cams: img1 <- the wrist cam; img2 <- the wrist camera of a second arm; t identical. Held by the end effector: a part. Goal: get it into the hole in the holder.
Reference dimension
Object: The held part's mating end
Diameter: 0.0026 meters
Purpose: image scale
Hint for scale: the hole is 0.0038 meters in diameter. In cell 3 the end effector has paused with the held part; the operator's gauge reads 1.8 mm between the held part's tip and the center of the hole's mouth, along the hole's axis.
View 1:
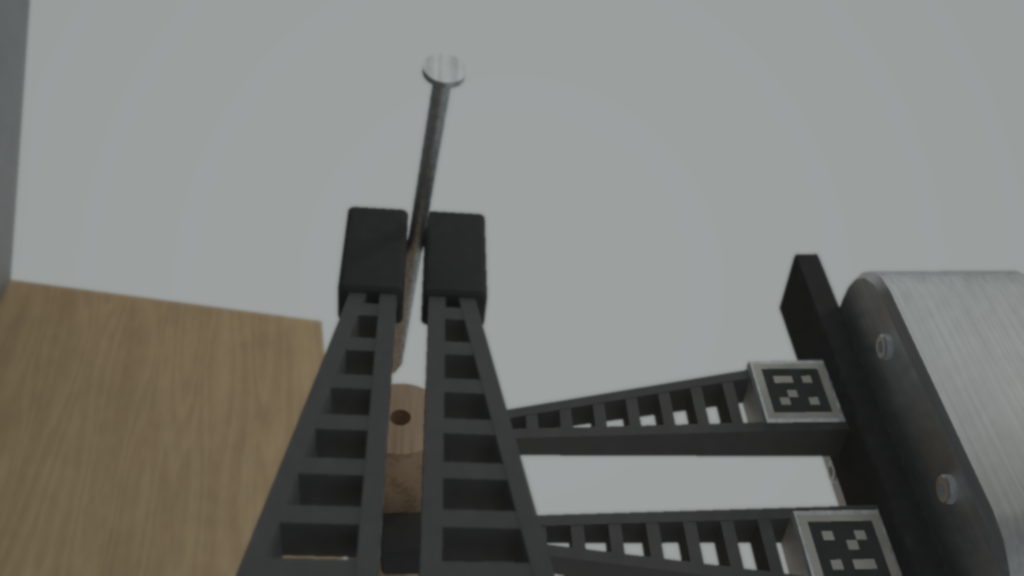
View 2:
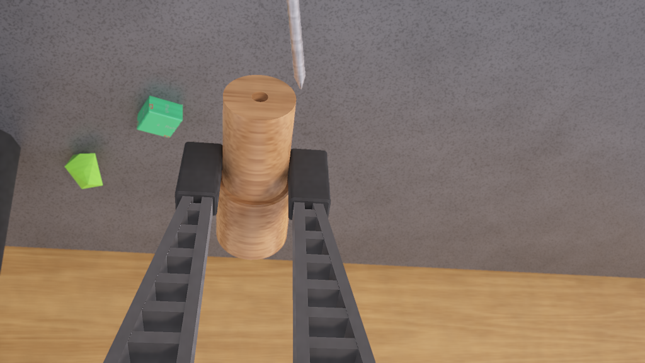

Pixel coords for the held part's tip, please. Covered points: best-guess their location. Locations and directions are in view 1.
(393, 372)
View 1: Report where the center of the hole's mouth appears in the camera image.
(400, 417)
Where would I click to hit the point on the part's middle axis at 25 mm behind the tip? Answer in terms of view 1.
(407, 290)
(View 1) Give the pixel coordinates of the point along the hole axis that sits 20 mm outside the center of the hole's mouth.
(403, 339)
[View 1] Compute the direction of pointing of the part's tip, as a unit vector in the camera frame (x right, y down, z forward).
[-0.18, 0.61, 0.77]
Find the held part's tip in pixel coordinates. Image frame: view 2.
(300, 88)
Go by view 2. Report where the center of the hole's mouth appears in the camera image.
(259, 96)
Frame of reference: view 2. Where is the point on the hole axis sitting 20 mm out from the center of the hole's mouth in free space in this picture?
(264, 18)
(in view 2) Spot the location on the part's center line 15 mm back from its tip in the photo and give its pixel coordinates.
(295, 34)
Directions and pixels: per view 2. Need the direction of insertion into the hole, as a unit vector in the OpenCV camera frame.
[-0.12, 0.70, 0.70]
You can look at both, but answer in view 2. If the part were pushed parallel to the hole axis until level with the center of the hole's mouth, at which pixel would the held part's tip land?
(300, 95)
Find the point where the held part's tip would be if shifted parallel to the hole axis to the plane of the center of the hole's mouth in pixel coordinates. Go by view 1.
(393, 379)
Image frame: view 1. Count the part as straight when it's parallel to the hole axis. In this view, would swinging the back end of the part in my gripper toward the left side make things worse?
No
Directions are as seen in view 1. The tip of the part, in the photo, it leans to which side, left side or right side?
left
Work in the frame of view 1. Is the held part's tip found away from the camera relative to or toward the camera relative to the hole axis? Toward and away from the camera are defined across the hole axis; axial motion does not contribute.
Away
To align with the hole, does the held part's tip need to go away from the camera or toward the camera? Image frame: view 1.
Toward
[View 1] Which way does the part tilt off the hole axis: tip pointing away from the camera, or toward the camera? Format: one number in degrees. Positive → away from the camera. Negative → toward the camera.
9.5
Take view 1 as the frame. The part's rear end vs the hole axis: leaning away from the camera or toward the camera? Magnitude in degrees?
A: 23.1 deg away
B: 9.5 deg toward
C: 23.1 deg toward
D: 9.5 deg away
B
